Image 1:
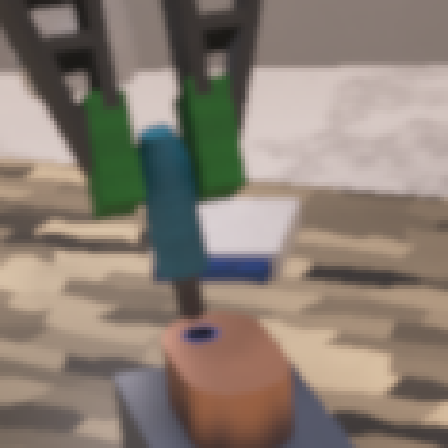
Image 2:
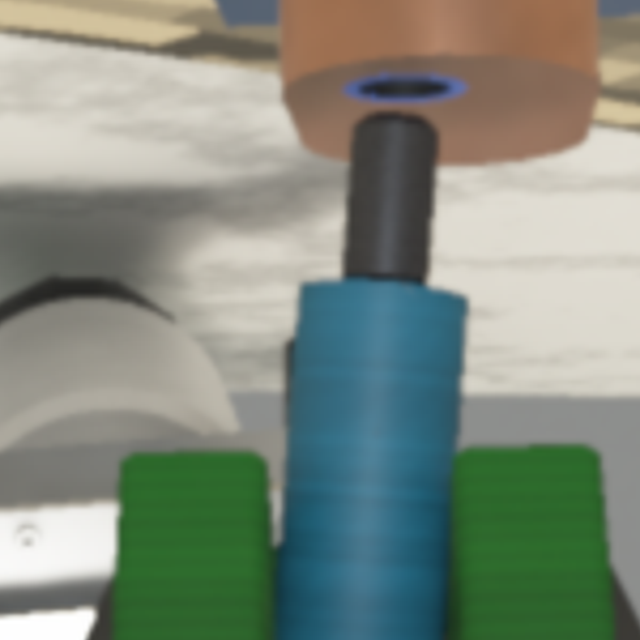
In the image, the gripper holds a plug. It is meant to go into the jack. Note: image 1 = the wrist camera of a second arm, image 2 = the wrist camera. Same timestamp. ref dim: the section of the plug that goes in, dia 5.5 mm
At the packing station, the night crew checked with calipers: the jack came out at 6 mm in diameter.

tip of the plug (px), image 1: [193, 316]
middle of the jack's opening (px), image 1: [200, 334]
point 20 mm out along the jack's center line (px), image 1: [191, 241]
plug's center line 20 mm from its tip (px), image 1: [174, 225]
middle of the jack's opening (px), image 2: [404, 88]
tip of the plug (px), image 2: [396, 118]
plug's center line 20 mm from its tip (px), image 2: [372, 438]
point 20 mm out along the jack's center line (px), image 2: [411, 399]
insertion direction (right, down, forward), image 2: [-0.02, -1.00, 0.04]
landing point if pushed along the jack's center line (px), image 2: [395, 77]
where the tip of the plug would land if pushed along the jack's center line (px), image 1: [194, 327]
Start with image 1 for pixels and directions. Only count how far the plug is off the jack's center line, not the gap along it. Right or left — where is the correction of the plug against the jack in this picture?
Right
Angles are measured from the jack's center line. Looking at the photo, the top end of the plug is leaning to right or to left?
left
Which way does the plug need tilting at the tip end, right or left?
Left
